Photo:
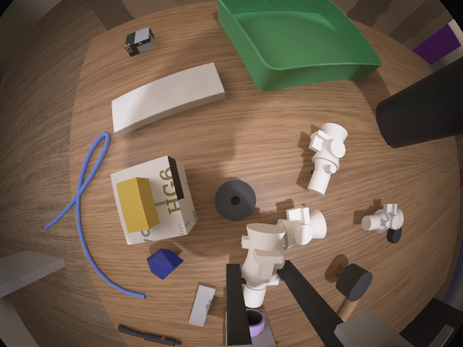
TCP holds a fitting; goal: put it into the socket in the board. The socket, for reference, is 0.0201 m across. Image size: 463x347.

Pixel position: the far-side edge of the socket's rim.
[250, 310]
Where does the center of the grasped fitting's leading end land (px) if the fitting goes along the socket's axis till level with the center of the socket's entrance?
[250, 318]
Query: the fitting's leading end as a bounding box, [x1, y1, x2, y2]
[242, 296, 261, 307]
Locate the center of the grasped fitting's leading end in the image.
[252, 301]
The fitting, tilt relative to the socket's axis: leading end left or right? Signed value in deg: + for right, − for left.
-6.3
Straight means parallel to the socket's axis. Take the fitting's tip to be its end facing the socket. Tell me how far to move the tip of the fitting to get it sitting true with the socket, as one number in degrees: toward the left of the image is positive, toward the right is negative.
-6.3°
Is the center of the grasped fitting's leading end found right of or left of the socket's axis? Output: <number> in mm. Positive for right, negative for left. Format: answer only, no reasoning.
0.3
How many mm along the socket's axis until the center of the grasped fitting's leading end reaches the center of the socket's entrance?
20.8 mm
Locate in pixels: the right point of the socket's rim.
[261, 317]
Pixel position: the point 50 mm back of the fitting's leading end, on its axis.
[262, 249]
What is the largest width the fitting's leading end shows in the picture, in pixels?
20 px
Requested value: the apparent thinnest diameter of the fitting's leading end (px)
11 px
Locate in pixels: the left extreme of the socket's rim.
[239, 316]
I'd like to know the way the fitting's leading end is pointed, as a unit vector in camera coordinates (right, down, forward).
[-0.11, 0.99, -0.03]
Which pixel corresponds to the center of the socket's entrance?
[250, 317]
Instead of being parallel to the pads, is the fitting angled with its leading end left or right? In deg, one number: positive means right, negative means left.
-6.3
